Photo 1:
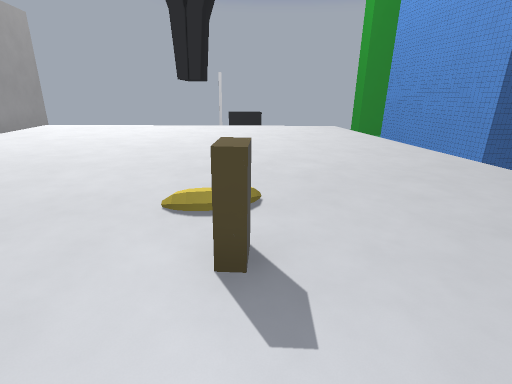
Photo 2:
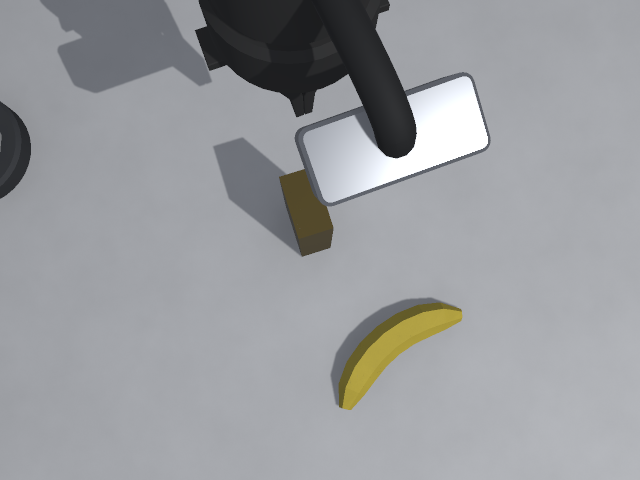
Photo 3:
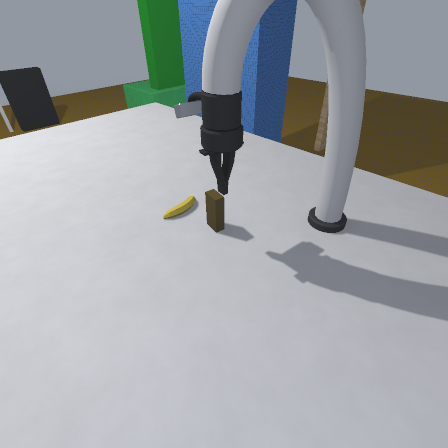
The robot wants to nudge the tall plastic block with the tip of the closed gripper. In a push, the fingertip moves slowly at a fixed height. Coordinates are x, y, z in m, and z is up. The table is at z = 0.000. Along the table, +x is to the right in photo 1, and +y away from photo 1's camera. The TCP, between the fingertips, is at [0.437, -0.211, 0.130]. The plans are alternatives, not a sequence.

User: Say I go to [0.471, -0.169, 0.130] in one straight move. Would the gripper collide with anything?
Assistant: No

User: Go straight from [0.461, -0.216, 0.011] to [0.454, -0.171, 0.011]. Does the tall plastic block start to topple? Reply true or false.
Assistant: false
